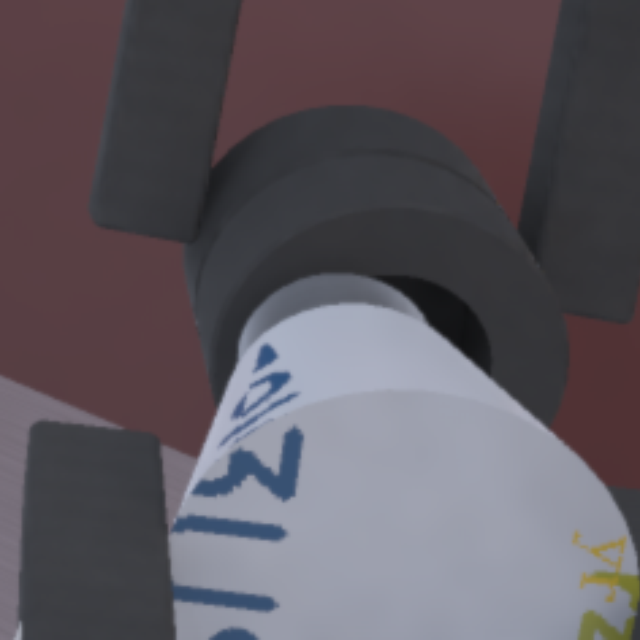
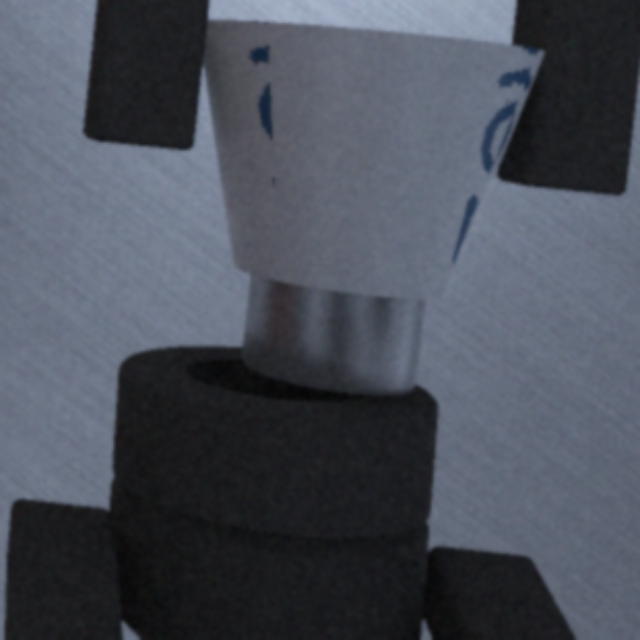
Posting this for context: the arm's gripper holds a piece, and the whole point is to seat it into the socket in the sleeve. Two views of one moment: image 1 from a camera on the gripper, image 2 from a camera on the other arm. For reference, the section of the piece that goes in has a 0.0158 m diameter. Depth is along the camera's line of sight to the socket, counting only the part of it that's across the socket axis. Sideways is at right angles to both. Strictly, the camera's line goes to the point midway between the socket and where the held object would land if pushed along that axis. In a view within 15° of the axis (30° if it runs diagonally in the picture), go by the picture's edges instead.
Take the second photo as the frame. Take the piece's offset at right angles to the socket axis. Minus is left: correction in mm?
-4.7 mm

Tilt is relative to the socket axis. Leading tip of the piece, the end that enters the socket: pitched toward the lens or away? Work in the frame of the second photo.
Toward the lens

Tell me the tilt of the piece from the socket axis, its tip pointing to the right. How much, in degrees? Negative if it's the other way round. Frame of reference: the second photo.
-2
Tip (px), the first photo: x=335, y=356
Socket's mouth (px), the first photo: x=388, y=366
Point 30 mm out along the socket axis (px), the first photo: x=478, y=580
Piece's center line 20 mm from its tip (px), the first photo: x=370, y=493
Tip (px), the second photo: x=326, y=375
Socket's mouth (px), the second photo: x=274, y=379
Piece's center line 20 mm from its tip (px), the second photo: x=350, y=164
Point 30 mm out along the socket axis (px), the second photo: x=297, y=63
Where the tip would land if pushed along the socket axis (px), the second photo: x=326, y=384
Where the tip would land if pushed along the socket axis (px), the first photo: x=333, y=351
